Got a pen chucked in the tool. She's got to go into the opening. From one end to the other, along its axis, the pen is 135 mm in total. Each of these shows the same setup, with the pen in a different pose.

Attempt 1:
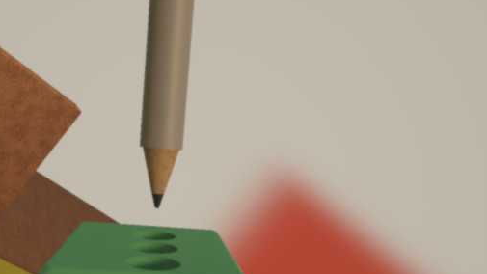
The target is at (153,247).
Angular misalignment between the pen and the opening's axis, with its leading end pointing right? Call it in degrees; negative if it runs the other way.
0
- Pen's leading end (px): (156,207)
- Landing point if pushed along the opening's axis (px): (153,247)

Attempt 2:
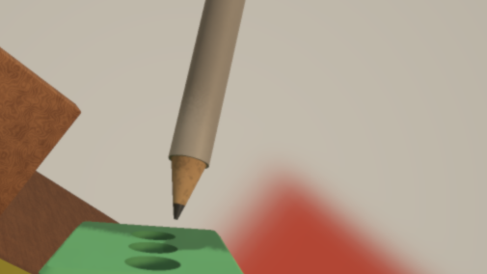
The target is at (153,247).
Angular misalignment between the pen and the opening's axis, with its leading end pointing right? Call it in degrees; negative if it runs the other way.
-9
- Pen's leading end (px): (175,219)
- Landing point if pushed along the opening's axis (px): (173,250)

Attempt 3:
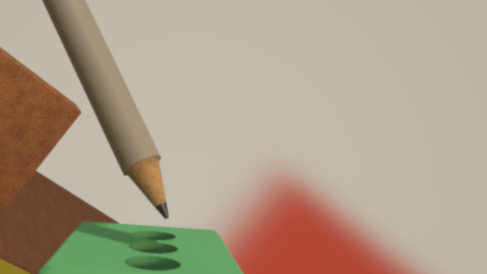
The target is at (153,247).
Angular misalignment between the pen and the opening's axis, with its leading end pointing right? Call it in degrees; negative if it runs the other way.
29
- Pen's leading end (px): (167,218)
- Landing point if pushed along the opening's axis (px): (164,248)

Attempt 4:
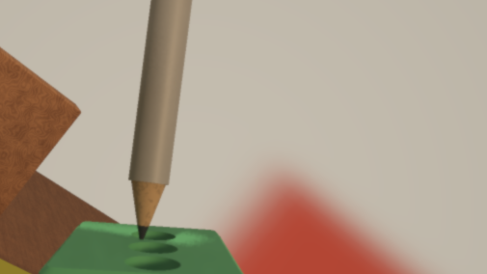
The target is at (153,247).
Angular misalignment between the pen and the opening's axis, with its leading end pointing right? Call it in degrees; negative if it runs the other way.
-3
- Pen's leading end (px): (141,239)
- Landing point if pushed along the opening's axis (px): (141,242)

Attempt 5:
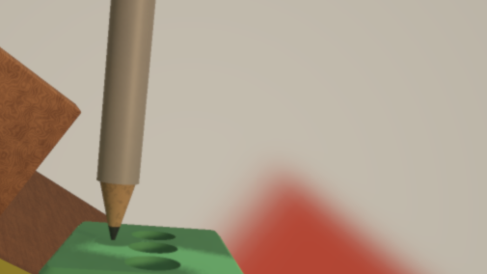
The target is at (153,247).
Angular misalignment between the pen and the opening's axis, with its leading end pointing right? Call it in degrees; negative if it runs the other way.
-1
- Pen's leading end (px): (112,239)
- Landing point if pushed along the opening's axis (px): (112,242)

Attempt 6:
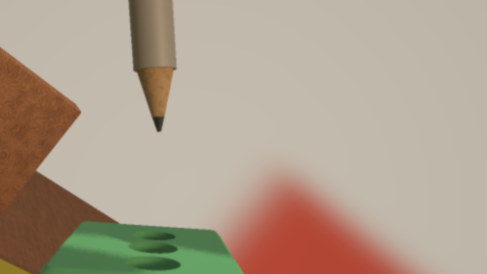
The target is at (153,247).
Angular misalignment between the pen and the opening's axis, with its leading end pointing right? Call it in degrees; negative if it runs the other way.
8
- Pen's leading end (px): (159,131)
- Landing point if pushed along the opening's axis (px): (151,245)

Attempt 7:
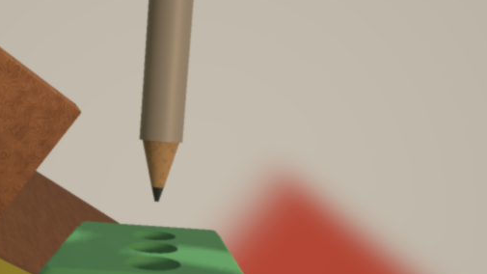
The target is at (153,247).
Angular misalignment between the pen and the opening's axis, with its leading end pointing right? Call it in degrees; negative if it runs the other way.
0
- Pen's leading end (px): (156,201)
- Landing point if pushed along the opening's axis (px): (153,247)

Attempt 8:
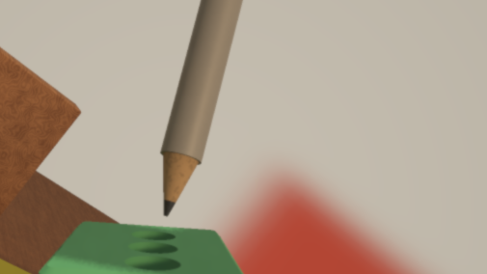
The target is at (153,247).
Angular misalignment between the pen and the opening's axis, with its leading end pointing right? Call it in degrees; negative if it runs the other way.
-10
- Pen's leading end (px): (165,216)
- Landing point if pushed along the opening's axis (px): (163,250)
